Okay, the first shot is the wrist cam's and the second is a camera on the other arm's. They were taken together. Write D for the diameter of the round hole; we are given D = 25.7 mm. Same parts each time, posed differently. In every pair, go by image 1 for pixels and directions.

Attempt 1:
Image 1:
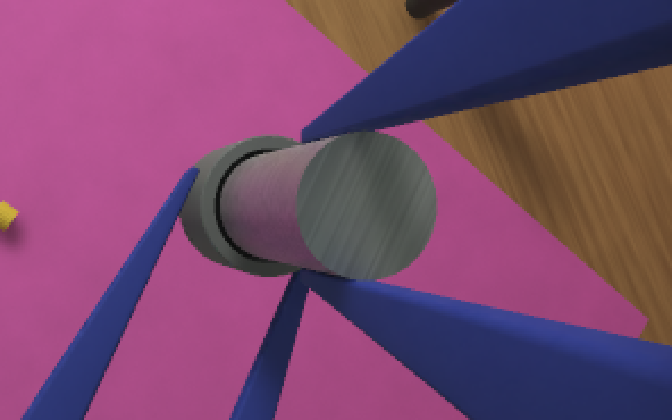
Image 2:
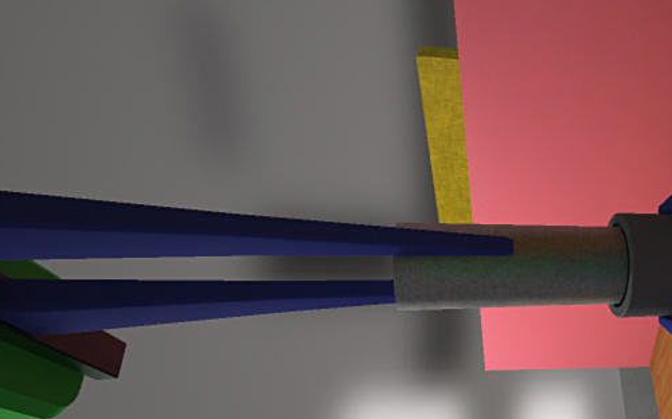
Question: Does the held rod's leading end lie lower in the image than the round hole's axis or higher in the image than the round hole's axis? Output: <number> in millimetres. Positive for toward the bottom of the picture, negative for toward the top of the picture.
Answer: 0.0
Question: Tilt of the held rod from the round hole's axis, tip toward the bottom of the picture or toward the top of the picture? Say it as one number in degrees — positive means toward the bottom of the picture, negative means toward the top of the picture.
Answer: 0
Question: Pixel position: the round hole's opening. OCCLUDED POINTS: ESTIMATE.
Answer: (271, 206)

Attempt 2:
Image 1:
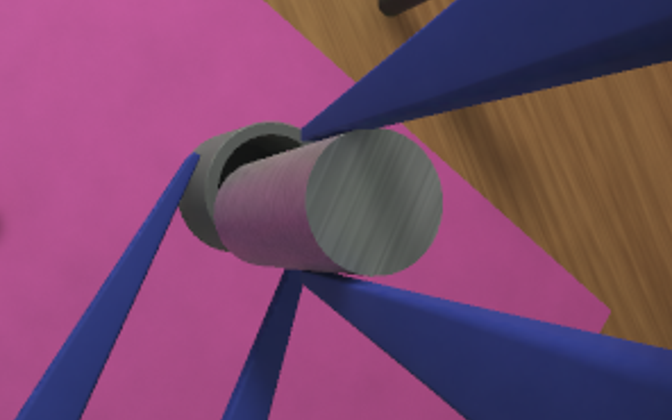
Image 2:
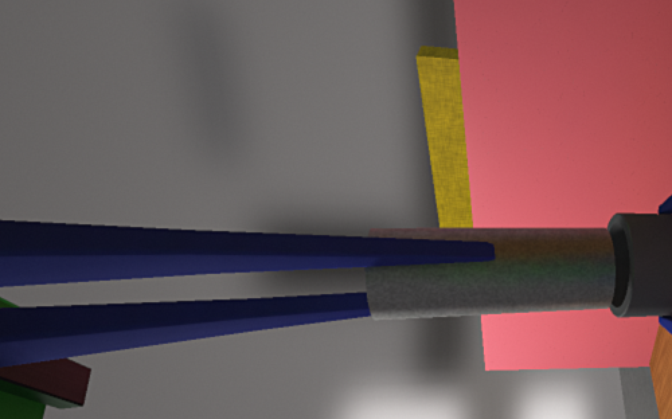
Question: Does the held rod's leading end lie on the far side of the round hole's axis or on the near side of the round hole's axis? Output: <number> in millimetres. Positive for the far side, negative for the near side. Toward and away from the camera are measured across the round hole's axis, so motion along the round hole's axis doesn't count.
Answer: -3.6
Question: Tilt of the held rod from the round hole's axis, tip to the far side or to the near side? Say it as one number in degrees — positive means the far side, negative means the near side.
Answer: 0
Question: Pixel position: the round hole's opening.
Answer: (272, 190)

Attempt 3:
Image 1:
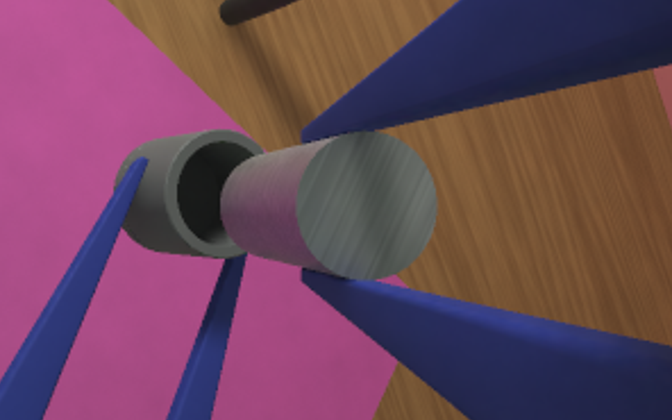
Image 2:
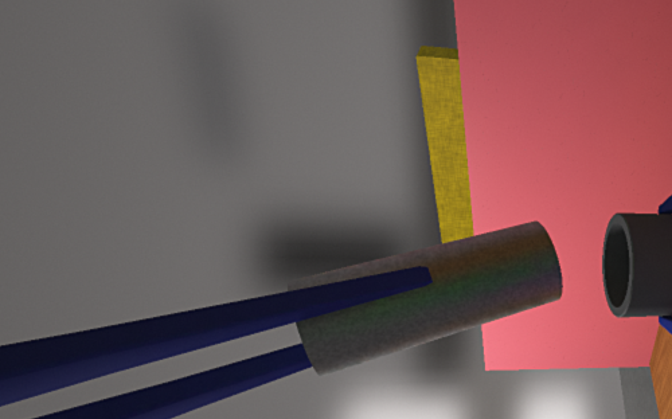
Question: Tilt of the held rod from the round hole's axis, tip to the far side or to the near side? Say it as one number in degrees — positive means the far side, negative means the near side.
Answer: +17
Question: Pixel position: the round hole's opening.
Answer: (224, 193)

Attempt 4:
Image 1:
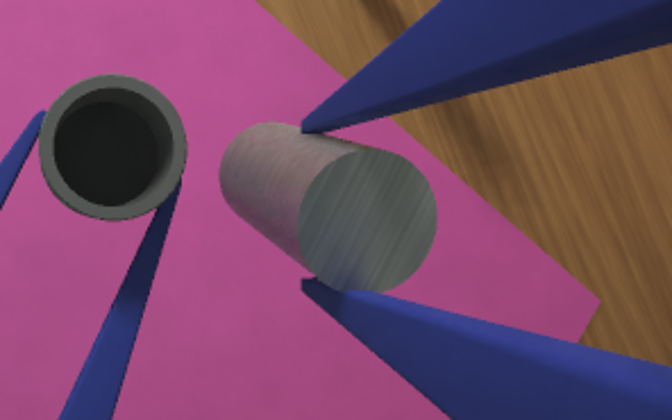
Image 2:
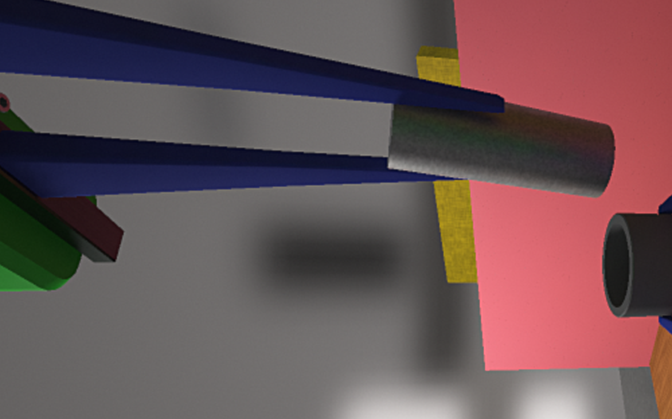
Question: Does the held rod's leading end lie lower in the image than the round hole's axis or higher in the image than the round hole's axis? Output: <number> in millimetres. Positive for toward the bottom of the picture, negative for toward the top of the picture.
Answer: +5.6
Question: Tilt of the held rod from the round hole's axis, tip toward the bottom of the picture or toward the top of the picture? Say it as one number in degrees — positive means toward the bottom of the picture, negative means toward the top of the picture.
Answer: -9
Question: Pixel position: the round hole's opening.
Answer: (114, 147)
